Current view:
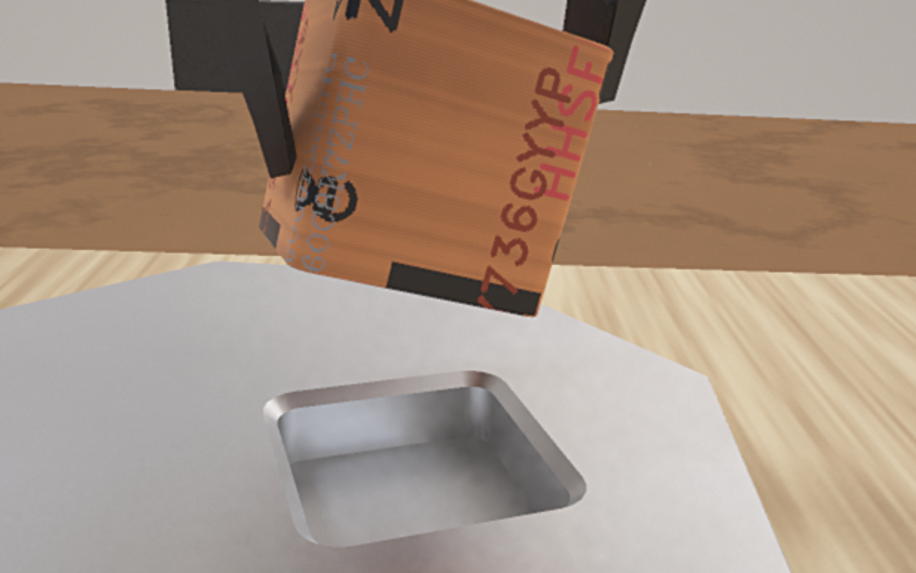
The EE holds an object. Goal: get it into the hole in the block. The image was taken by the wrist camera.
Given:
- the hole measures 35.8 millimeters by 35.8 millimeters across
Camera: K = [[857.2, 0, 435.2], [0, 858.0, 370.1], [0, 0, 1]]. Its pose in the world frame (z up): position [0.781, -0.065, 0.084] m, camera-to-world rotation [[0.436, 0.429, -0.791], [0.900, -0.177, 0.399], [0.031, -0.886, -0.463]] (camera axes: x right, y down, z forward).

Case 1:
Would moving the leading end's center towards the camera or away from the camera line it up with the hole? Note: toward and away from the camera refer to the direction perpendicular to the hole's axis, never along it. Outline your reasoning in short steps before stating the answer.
Leading end at (389, 269), hole at (415, 443)
Gap along the axis ≈ 23.9 mm
Pushed straight in, it lands at (388, 417)
Its miss has a component of 26.0 px away from the camera
Scale that way ≈ 3.55 px/mm
Offset = 26.0 / 3.55 = 7.3 mm
So: towards
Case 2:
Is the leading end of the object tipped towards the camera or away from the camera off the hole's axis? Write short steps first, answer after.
If it were straight, the object would be seen about 69° from end-on
It's seen about 82° from end-on
Its top leans 82 - 69 = 13° away from the camera, so its leading end points towards the camera
So: towards
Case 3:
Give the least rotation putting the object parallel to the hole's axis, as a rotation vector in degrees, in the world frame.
[17, 7, 0]
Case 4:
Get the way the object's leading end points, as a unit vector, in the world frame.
[0.11, -0.30, -0.95]
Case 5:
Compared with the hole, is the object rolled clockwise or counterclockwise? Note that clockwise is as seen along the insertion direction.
clockwise
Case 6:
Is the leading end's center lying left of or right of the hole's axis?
left
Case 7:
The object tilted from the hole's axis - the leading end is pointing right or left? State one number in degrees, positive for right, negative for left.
-13
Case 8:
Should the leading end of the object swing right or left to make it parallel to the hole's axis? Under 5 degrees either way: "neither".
right
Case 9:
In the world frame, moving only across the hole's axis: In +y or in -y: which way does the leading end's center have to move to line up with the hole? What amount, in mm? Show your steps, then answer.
Move right ≈ 4.0 mm, along [0.41, 0.91, 0.00]
Move away from the camera ≈ -7.3 mm, along [-0.91, 0.41, 0.00]
y: 4.0 × 0.91 + -7.3 × 0.41 = 0.6 mm
So: 0.6 mm +y
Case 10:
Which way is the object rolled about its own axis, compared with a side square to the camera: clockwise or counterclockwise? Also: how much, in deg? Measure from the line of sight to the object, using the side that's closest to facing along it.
17 degrees counterclockwise
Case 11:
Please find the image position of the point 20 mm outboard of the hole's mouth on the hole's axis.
(418, 317)
